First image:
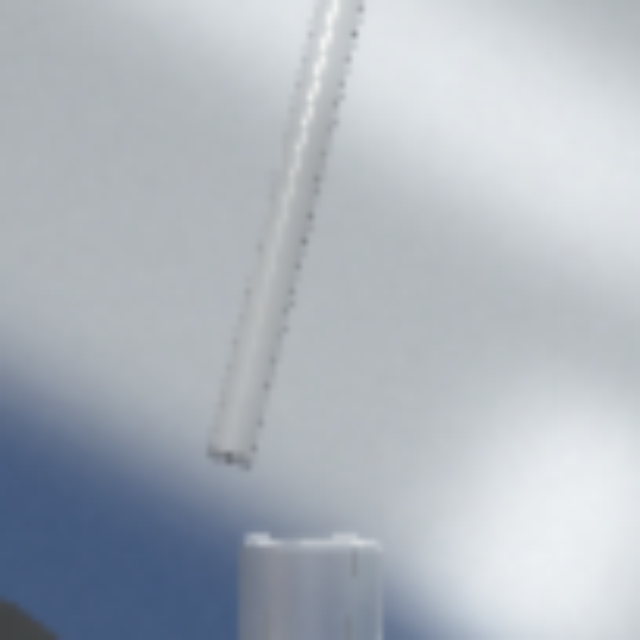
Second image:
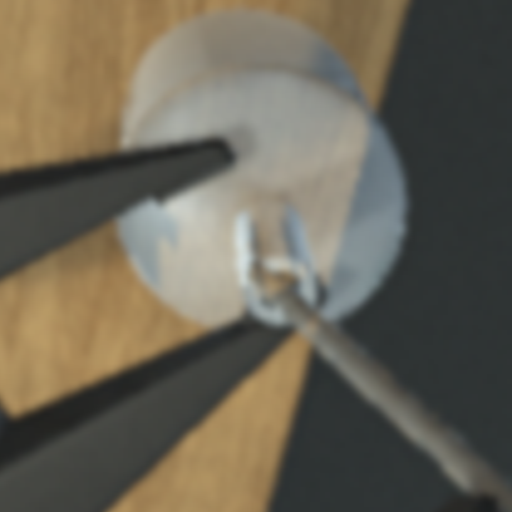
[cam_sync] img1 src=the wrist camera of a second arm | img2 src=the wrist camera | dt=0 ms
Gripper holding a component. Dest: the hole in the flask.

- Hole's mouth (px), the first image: (311, 539)
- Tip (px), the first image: (229, 458)
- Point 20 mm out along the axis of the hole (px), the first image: (317, 305)
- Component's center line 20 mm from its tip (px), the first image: (282, 239)
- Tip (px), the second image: (256, 271)
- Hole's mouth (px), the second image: (281, 290)
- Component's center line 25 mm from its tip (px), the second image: (323, 333)
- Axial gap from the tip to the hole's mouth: 7 mm
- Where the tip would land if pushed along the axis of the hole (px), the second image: (254, 257)
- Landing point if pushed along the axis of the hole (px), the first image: (228, 537)
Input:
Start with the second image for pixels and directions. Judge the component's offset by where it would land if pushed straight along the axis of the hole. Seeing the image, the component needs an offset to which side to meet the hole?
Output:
The right
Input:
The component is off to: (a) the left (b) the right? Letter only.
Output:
a
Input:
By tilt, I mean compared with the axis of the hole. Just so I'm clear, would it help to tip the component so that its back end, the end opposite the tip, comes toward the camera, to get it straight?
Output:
Yes
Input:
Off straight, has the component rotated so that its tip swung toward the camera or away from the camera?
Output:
Toward the camera
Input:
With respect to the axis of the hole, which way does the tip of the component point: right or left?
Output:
Left
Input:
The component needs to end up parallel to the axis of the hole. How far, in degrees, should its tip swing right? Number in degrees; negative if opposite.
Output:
19
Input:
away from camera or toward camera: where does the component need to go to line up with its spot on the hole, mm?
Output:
away from camera, 7 mm
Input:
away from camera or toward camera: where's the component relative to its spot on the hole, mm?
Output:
toward camera, 7 mm
